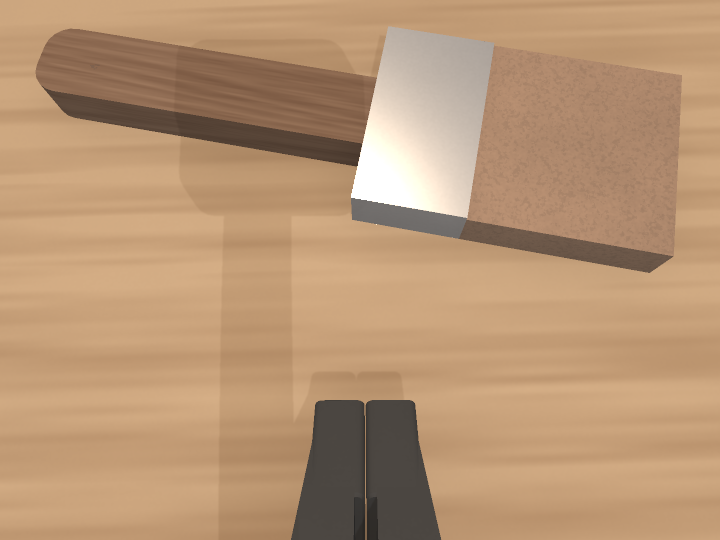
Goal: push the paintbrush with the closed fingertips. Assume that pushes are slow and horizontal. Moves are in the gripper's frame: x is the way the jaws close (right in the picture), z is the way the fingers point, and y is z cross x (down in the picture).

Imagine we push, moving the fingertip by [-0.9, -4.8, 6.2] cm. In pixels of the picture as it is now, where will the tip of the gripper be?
[324, 94]

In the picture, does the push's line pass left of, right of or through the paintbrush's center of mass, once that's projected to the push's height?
Left of it

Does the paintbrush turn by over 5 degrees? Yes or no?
Yes
